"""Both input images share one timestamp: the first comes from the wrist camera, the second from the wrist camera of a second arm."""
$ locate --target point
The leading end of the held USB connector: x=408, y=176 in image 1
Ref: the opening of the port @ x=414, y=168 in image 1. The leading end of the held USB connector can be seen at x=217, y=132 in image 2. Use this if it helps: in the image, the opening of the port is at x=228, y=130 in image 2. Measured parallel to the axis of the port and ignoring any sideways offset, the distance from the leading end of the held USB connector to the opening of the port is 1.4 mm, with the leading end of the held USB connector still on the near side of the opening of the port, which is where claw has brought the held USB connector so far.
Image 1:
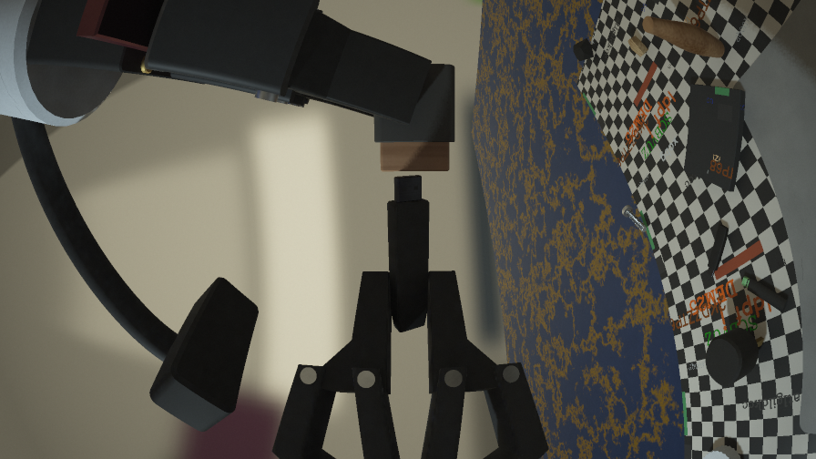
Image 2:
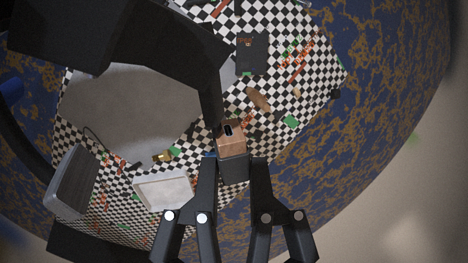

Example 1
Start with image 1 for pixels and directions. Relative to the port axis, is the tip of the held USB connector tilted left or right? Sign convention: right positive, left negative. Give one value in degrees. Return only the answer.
0

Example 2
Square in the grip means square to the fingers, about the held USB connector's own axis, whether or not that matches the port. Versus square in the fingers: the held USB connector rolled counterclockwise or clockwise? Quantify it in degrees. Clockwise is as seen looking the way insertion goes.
clockwise, 28°

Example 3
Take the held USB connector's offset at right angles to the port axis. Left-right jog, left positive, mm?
-1.9 mm

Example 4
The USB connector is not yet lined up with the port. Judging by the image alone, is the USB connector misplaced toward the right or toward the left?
Toward the left

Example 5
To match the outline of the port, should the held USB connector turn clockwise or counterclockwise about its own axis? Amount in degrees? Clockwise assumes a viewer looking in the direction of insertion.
counterclockwise, 28°

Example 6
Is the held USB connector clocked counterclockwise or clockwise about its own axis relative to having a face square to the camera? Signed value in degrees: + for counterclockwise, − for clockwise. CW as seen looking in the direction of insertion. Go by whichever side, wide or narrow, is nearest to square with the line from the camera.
-28

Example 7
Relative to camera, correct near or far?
Far
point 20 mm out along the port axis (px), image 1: x=414, y=234
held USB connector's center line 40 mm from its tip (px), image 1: x=409, y=304
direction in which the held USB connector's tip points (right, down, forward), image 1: [-0.01, -0.96, -0.29]
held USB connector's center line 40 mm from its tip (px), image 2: x=203, y=45
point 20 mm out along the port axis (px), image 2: x=223, y=92
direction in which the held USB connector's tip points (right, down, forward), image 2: [0.08, 0.78, 0.62]
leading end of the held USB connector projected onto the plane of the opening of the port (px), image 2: x=217, y=134
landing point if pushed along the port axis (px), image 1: x=407, y=170
